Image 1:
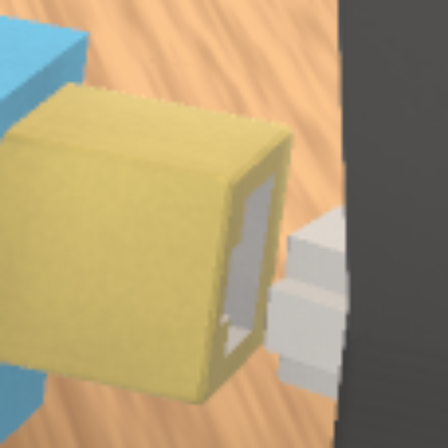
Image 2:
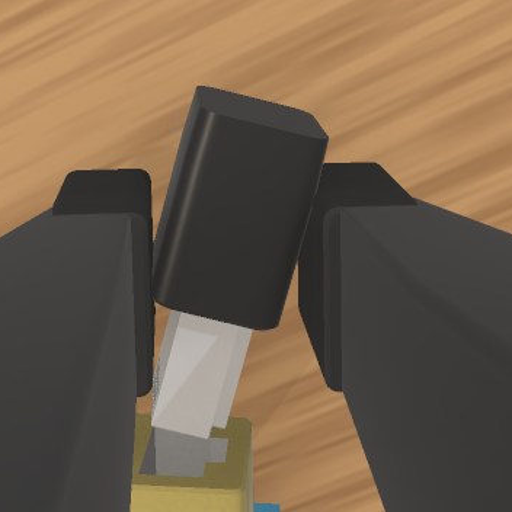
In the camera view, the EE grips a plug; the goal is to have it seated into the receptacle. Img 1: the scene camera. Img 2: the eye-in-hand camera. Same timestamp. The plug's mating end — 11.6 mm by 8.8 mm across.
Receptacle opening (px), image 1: [249, 265]
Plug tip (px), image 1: [305, 292]
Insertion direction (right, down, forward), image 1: [-0.90, -0.21, 0.38]
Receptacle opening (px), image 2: [177, 448]
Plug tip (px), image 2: [178, 408]
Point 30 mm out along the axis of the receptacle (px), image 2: [169, 199]
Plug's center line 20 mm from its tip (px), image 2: [221, 251]
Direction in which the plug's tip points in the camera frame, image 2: [-0.24, 0.96, 0.15]
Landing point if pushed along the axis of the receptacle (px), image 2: [179, 443]
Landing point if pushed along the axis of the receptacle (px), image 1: [247, 280]

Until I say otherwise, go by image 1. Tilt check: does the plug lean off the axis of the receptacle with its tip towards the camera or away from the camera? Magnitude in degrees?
15° away

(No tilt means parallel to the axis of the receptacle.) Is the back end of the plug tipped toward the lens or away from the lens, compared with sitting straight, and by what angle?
Toward the lens, 15°

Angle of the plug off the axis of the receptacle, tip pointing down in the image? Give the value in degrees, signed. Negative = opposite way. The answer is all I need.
-5

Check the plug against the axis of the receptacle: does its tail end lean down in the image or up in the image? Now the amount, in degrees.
5° down

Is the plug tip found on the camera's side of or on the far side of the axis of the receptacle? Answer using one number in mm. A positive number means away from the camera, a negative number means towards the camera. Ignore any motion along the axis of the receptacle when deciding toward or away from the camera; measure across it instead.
0.2

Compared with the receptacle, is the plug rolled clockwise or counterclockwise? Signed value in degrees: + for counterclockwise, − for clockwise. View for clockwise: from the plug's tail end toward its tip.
8
